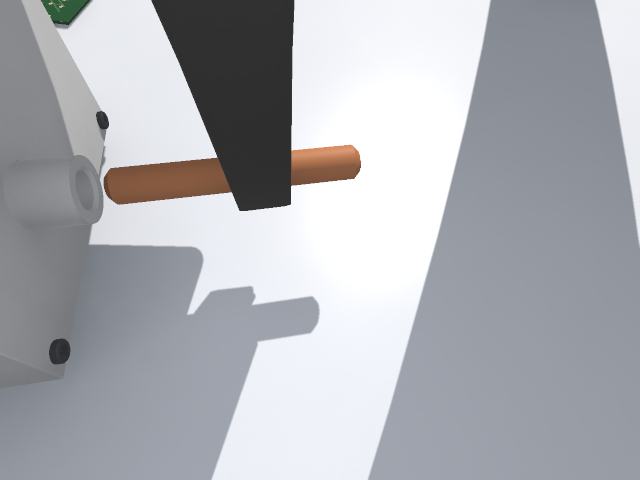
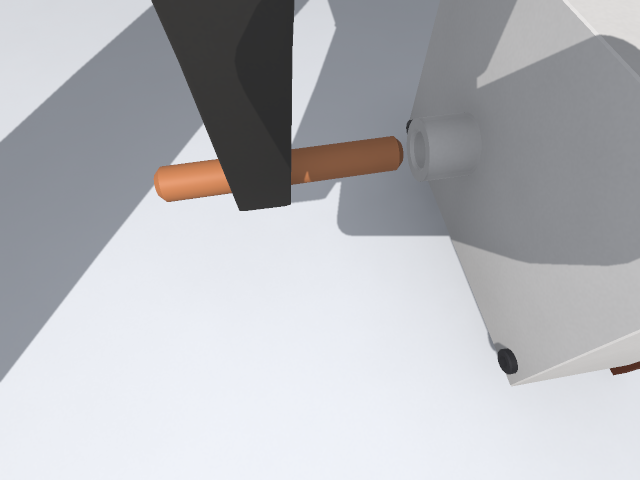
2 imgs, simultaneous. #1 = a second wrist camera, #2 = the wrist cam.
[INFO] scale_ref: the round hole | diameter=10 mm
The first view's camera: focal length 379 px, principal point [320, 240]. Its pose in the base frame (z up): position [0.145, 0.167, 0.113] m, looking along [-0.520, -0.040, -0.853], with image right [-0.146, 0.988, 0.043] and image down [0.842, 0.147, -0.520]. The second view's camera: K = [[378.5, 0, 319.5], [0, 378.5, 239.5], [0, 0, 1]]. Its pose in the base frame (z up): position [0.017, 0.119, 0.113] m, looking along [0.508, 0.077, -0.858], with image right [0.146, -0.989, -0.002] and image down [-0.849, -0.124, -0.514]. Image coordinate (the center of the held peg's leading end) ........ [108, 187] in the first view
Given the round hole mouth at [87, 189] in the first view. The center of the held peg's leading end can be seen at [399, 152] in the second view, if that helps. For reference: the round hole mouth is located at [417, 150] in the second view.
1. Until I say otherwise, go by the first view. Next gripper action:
It's lined up and straight, so guide it straight in.
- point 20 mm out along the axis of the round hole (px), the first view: [170, 181]
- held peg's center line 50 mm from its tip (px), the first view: [305, 166]
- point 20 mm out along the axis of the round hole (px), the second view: [345, 159]
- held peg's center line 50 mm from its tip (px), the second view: [214, 177]
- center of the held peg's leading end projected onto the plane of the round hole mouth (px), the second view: [417, 150]
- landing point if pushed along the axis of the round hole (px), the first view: [87, 189]

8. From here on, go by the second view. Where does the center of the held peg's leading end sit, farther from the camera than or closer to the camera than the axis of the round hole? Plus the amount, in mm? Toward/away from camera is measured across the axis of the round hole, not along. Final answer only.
closer, 0.2 mm

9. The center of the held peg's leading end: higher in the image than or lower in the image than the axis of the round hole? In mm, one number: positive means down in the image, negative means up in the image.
-0.1
